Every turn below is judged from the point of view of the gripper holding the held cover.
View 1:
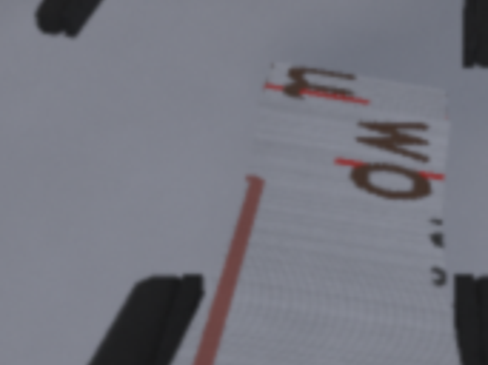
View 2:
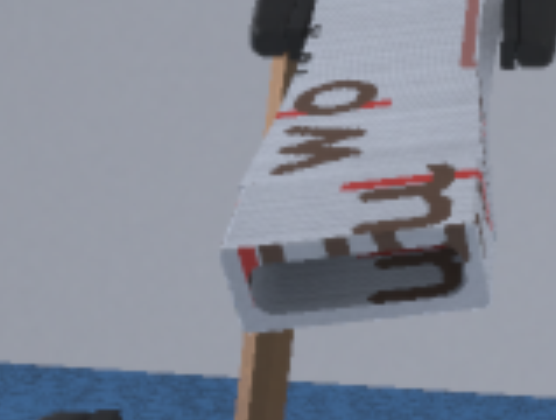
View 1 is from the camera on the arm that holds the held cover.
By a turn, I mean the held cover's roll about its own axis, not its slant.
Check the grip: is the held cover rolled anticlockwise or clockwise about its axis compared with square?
Clockwise
